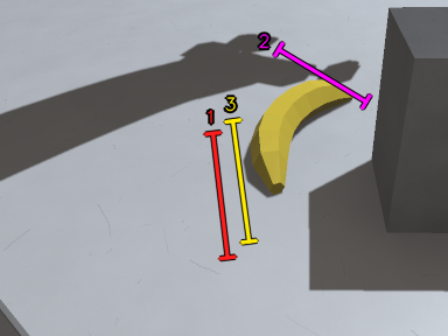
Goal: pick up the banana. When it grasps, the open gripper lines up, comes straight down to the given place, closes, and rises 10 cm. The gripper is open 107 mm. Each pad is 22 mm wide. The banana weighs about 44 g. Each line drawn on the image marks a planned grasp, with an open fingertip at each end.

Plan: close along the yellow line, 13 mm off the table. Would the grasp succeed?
No
